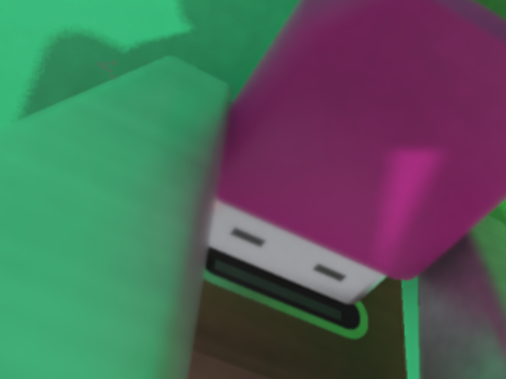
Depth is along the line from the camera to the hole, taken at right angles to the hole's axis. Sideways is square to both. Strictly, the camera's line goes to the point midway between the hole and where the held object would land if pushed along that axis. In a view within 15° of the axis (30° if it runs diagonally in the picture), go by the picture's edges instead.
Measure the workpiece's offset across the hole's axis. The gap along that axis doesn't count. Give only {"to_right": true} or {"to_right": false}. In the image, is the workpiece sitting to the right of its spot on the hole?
{"to_right": false}
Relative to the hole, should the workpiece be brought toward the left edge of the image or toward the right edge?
It should be brought toward the right edge.
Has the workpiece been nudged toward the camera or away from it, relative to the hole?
Toward it
